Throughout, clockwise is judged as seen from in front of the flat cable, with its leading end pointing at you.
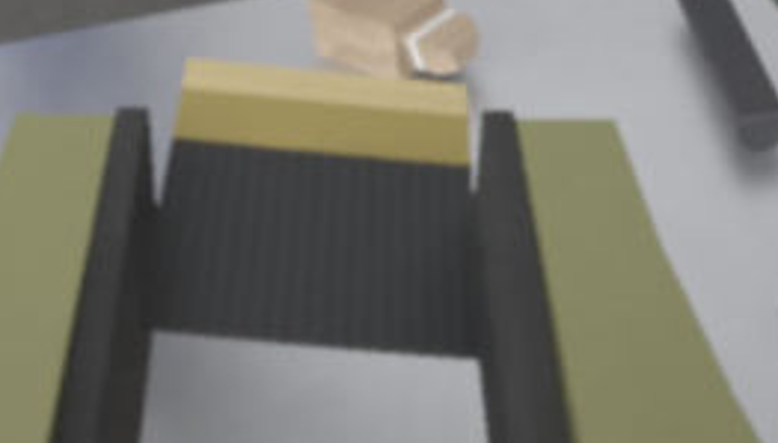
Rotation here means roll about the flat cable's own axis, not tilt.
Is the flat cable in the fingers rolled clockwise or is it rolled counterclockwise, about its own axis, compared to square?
Counterclockwise
